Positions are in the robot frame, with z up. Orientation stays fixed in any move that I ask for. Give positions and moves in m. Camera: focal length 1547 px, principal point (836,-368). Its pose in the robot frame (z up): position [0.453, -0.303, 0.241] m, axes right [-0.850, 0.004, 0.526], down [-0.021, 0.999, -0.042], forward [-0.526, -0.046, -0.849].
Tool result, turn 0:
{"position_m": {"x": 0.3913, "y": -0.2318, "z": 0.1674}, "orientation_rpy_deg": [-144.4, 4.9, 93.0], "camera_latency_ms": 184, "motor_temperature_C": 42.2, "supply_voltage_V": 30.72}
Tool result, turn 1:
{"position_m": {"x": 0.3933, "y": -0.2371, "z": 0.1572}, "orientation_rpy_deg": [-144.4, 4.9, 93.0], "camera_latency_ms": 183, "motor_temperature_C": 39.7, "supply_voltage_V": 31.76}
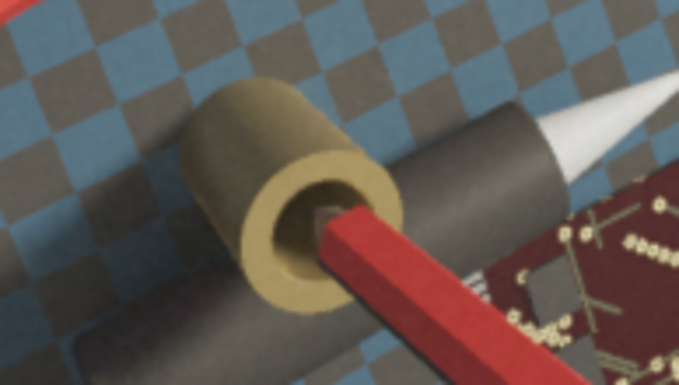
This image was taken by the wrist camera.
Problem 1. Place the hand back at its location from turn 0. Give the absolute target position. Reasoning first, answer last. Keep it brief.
Now at {"x": 0.3933, "y": -0.2371, "z": 0.1572}
Move by {"x": -0.0020, "y": 0.0053, "z": 0.0102}
x: 0.3933 - 0.0020 = 0.3913
y: -0.2371 + 0.0053 = -0.2318
z: 0.1572 + 0.0102 = 0.1674
Final answer: {"x": 0.3913, "y": -0.2318, "z": 0.1674}

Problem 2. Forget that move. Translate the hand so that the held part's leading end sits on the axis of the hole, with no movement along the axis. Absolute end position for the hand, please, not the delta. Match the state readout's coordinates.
{"x": 0.3900, "y": -0.2316, "z": 0.1572}

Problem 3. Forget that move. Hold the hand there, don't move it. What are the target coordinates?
{"x": 0.3933, "y": -0.2371, "z": 0.1572}
